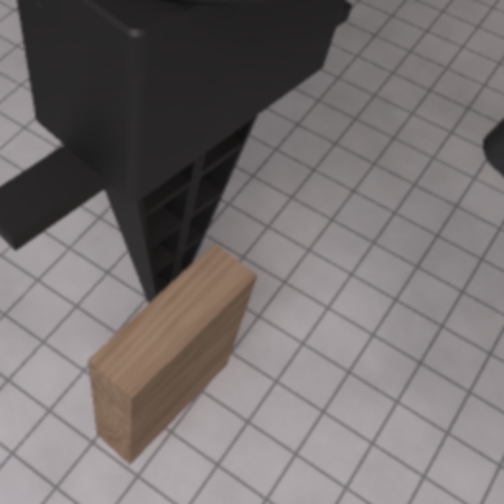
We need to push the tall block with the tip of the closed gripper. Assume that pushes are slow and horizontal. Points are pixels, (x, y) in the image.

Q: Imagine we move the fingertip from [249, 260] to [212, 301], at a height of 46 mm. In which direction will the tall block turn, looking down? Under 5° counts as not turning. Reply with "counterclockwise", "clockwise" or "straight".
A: straight
